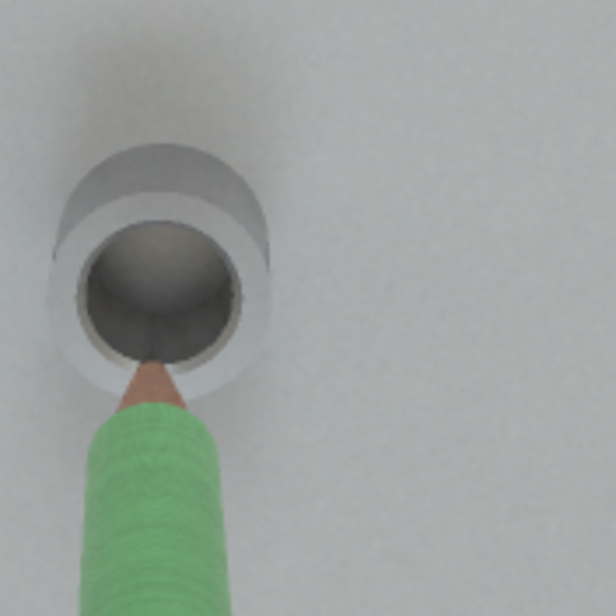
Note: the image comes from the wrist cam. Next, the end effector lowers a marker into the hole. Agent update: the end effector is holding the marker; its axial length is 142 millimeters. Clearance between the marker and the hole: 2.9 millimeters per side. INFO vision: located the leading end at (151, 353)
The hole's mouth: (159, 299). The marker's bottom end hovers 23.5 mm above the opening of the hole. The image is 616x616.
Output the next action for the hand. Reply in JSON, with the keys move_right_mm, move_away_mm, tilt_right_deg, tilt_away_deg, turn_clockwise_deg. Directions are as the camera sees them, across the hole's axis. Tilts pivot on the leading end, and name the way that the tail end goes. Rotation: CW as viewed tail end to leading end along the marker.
{"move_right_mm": 0.5, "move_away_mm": 1.2, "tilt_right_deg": -2, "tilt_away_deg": 1, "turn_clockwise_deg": 0}
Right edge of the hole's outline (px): (233, 304)
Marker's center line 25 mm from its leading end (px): (152, 428)
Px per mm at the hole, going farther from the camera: 6.6
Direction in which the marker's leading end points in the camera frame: [-0.07, -0.26, 0.96]
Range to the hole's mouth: 32.0 cm
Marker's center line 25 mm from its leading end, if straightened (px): (145, 431)
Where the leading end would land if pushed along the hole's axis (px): (156, 291)
